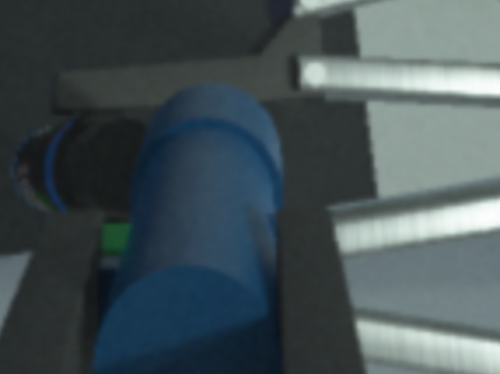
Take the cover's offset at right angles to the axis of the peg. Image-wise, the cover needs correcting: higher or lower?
Lower
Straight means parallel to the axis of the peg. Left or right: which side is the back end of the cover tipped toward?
Left
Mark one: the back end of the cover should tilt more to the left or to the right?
right
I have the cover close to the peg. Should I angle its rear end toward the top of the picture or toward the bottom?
Top
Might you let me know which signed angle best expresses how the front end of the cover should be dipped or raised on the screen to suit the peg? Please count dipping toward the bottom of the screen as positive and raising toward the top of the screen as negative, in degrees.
+17°
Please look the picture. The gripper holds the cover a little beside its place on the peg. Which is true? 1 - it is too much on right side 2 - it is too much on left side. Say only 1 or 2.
1
